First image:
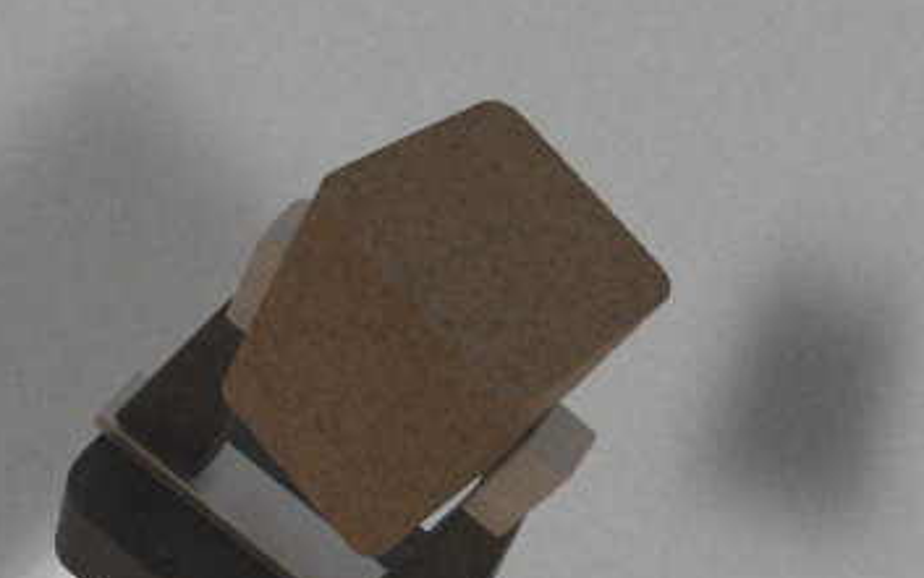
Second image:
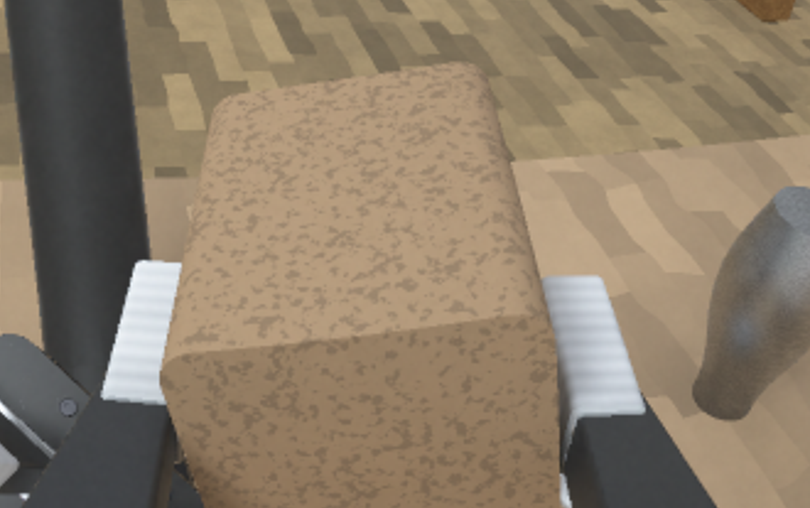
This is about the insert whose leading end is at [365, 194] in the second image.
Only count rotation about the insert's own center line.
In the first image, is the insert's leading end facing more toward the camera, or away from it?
Toward

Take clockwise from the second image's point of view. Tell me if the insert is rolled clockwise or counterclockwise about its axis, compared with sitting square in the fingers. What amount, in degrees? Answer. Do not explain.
12° counterclockwise

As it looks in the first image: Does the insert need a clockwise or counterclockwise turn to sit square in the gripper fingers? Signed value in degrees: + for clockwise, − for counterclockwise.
-12

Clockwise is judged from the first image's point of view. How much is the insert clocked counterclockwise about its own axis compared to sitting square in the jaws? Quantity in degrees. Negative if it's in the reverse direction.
-12

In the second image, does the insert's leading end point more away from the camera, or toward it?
Away
